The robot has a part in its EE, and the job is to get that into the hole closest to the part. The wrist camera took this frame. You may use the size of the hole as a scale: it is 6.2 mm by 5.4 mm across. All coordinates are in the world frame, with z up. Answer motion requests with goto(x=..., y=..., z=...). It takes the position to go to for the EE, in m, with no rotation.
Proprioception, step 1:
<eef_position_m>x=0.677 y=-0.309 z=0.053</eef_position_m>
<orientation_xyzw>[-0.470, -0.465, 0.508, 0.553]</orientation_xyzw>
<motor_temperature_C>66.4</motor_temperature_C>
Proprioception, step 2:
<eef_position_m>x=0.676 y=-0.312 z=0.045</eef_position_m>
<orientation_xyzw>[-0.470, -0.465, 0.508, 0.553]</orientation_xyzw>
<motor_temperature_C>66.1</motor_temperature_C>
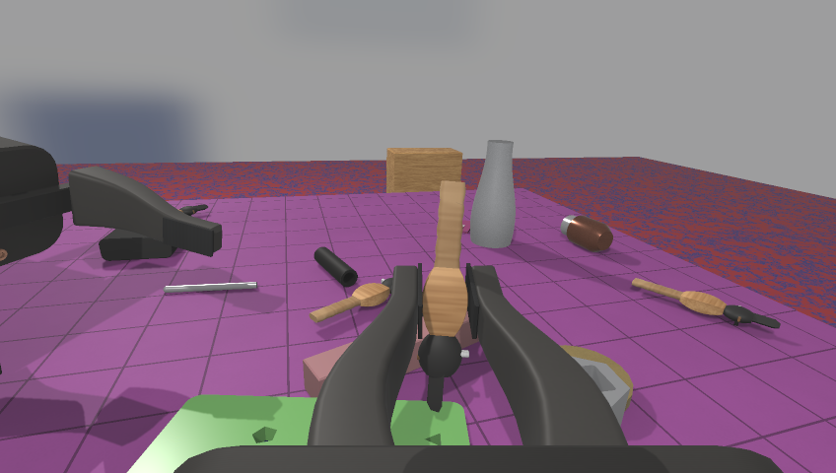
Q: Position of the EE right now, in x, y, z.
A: x=0.676 y=-0.312 z=0.045
